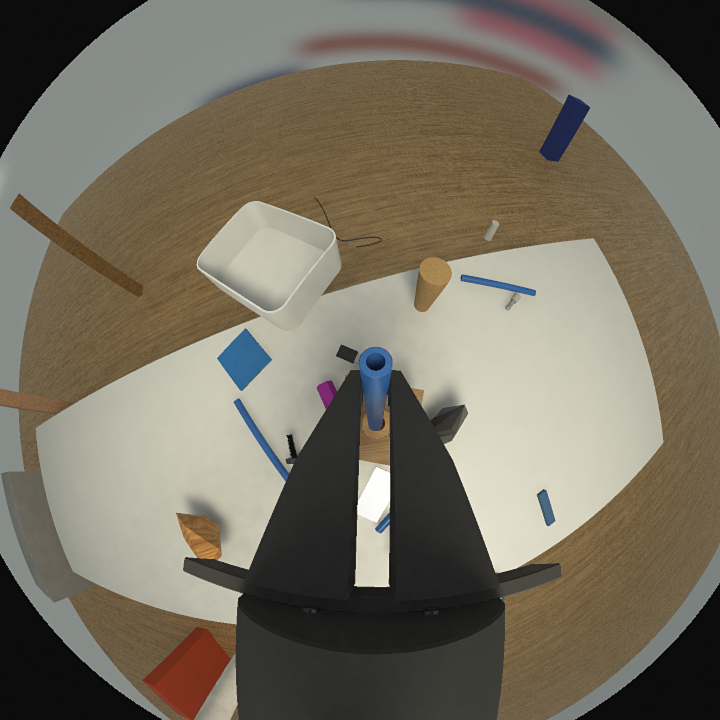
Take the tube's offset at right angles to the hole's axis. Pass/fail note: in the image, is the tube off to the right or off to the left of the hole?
Off to the left
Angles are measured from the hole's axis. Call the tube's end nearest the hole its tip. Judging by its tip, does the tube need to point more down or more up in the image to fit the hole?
up
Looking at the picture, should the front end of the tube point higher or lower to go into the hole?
higher
